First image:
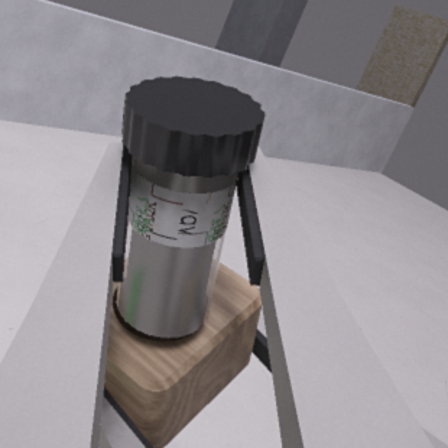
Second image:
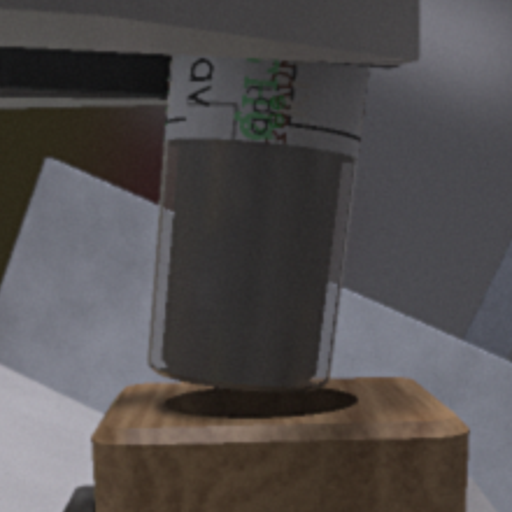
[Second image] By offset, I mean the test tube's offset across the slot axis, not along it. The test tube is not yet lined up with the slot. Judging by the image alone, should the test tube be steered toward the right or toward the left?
Toward the right
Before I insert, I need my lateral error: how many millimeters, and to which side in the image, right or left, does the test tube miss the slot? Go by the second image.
3.4 mm, left
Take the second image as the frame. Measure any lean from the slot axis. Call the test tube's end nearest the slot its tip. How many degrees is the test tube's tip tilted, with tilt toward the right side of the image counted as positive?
-7°
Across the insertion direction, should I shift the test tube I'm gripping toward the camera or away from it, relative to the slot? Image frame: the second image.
I should shift it away from the camera.
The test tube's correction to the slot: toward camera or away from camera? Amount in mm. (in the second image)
Away from camera, 3.6 mm.
